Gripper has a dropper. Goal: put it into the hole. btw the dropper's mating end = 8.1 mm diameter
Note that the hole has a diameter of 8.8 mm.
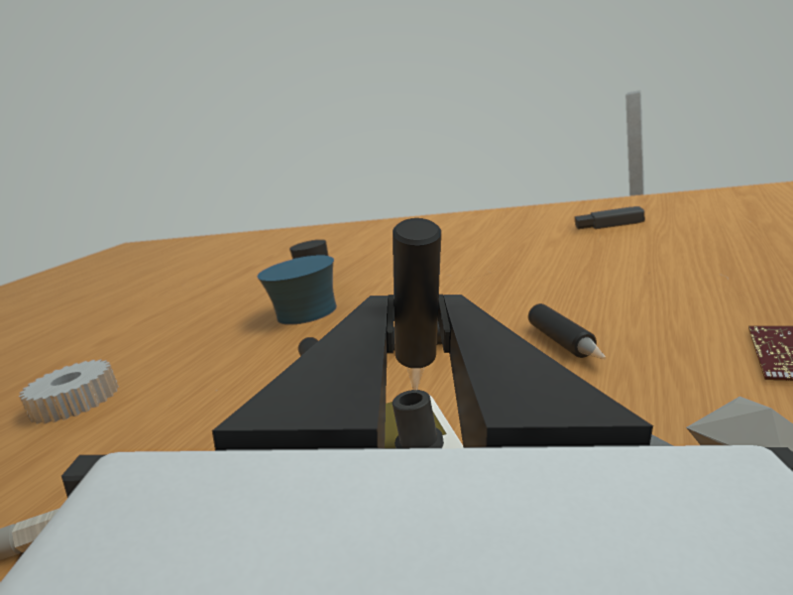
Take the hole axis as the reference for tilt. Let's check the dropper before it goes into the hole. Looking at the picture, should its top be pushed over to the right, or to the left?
Left

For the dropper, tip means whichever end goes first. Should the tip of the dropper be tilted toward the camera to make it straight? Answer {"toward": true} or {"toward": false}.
{"toward": true}

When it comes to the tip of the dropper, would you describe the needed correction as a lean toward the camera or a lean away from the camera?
Toward

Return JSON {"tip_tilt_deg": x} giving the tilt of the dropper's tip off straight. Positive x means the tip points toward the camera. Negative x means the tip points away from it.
{"tip_tilt_deg": -20}

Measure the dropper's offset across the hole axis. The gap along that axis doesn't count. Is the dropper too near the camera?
Yes

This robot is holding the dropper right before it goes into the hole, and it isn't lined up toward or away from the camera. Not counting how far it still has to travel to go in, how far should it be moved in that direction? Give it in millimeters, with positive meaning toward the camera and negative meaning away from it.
-7 mm

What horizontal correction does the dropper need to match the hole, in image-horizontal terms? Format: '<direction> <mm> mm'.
left 2 mm

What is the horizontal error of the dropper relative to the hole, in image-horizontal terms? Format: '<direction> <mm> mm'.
right 2 mm

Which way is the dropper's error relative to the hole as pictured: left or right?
Right
